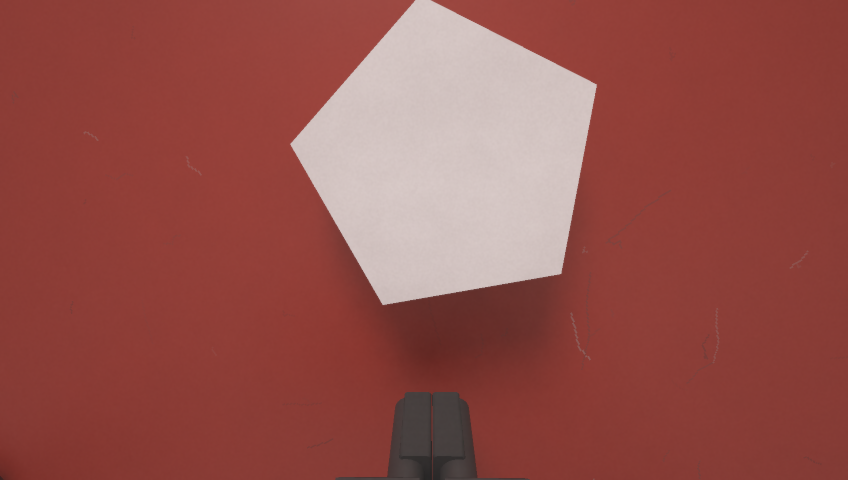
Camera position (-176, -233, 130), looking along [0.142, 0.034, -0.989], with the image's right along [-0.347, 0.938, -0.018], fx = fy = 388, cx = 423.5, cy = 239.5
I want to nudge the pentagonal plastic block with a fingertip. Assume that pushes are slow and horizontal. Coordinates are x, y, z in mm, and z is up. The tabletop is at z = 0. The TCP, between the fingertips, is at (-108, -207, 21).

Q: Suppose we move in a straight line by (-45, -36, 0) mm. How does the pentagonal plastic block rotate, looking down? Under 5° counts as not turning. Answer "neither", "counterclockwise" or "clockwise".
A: clockwise

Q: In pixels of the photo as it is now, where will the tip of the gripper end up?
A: (368, 247)

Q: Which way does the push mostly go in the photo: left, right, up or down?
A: up
